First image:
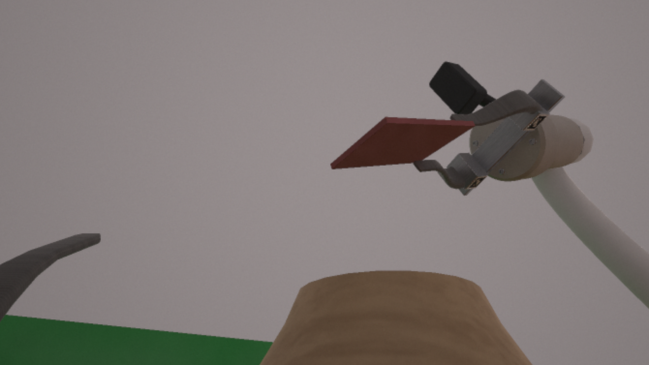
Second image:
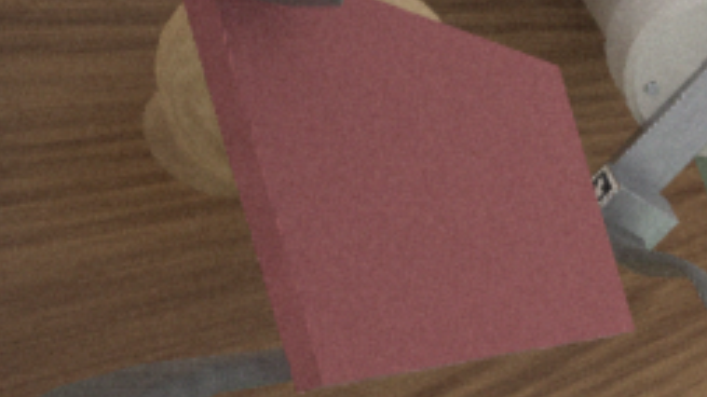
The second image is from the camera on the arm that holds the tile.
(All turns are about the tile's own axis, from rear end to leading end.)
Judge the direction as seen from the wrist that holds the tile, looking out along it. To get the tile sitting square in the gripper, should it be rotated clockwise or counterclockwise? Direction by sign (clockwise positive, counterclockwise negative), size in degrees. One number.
16
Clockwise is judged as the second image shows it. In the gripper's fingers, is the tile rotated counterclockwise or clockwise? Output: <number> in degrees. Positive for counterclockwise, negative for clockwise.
16
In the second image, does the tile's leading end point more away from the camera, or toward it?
Away
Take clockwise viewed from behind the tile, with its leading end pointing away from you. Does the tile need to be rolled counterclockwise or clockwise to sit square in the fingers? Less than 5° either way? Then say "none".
Clockwise
